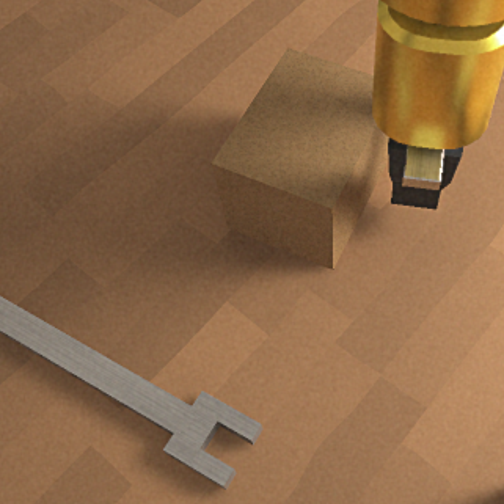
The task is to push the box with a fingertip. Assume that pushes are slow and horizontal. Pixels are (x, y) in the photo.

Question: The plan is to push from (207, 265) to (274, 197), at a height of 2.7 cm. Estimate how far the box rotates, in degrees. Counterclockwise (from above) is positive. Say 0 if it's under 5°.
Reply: 0
